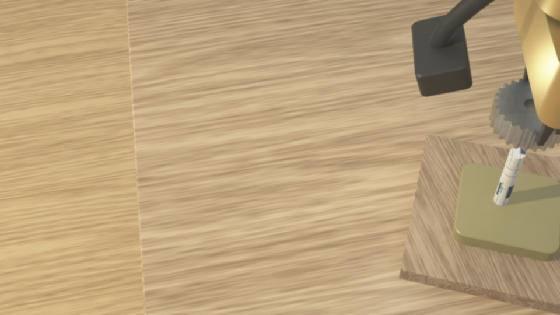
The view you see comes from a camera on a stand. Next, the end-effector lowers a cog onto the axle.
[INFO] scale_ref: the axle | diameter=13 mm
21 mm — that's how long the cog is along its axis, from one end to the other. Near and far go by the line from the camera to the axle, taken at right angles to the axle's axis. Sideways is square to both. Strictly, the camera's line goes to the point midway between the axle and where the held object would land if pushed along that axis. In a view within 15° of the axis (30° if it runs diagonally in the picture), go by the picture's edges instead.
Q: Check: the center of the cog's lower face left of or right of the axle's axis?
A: left

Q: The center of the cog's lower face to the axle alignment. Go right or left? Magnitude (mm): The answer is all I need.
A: right, 1.3 mm

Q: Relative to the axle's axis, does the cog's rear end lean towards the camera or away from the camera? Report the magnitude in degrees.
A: 0 deg
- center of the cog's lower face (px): (526, 123)
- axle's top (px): (517, 152)
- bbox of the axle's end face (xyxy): [509, 147, 525, 158]
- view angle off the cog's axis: 45 deg
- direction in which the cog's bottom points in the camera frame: [0.04, 0.64, 0.77]
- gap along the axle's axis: 36.1 mm
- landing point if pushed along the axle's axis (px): (516, 152)
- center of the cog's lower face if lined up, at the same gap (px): (528, 123)
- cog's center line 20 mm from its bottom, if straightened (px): (532, 106)
